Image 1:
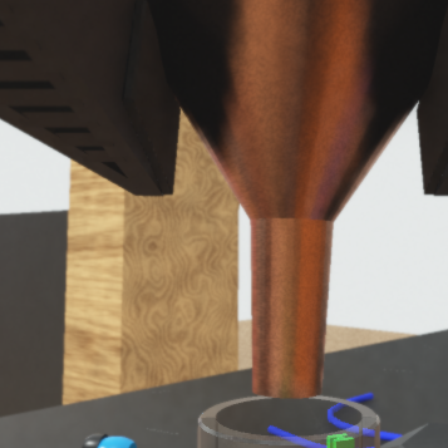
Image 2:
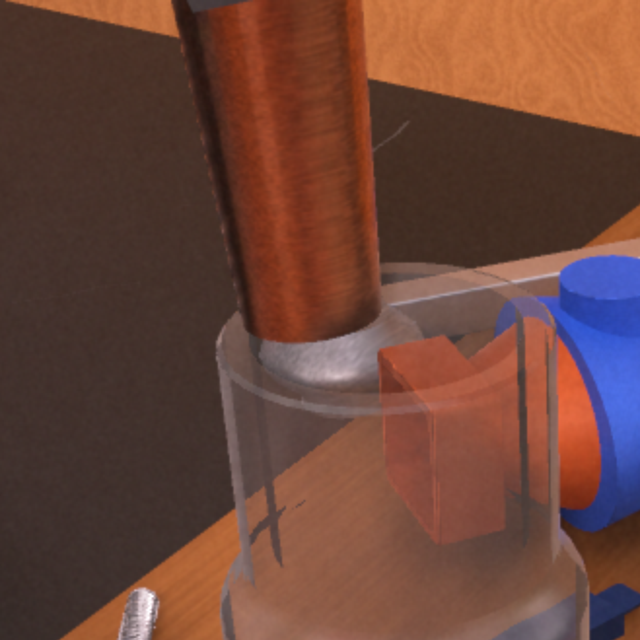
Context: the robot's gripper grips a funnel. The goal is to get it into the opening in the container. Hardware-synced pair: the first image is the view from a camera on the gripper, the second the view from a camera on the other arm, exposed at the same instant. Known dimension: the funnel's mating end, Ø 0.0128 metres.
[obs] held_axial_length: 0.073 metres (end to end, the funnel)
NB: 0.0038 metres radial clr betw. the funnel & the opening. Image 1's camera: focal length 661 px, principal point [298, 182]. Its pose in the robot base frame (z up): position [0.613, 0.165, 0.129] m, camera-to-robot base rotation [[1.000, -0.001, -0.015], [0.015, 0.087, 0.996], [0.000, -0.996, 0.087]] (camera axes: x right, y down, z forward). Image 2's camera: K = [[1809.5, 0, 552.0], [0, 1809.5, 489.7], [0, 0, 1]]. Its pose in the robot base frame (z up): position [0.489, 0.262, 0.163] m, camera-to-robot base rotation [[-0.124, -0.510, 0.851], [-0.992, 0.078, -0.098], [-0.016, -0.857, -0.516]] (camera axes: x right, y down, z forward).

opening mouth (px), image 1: [289, 414]
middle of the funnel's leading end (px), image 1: [287, 391]
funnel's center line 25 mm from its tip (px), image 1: [292, 222]
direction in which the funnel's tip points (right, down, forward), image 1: [-0.03, 0.99, -0.13]
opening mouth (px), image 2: [387, 329]
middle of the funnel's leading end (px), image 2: [312, 313]
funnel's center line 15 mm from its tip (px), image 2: [284, 113]
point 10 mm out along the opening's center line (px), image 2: [378, 202]
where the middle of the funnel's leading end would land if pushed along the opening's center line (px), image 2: [314, 337]
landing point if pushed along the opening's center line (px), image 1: [287, 405]

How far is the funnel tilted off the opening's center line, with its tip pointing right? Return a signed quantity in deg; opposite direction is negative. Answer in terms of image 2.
3

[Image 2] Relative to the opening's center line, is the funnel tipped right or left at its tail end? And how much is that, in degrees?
3° left

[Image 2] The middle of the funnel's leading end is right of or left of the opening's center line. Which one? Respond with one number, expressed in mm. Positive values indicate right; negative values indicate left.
-5

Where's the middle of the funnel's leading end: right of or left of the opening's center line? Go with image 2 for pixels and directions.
left

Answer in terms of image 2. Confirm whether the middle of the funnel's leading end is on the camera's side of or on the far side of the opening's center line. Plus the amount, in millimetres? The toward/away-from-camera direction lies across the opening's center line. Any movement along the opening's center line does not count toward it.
0 mm

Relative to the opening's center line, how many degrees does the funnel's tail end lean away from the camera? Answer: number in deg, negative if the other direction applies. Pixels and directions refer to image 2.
2

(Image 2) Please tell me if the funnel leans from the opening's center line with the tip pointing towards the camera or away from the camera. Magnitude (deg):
2° towards
